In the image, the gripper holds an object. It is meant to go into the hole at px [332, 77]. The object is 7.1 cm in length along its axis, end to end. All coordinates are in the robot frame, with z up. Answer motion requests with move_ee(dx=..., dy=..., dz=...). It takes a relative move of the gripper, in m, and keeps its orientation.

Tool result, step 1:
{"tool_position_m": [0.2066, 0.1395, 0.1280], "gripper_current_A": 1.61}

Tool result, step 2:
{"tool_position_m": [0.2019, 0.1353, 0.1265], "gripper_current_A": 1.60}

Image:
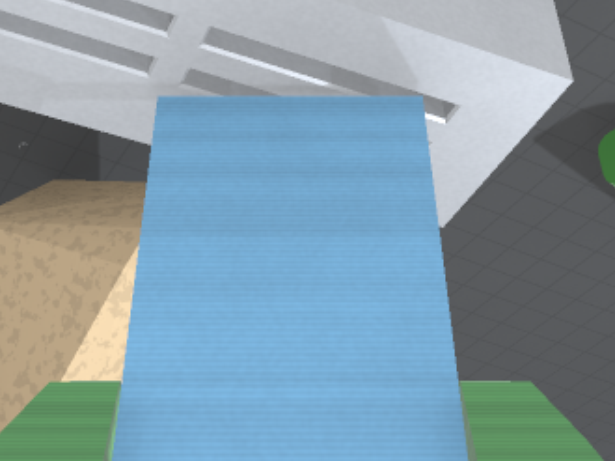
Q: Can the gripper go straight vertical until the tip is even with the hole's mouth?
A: move_ee(dx=0.0000, dy=0.0000, dz=-0.0017)
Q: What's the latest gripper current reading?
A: 1.60 A
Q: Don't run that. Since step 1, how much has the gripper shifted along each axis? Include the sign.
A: [-0.0047, -0.0042, -0.0015]
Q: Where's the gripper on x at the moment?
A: 0.2019
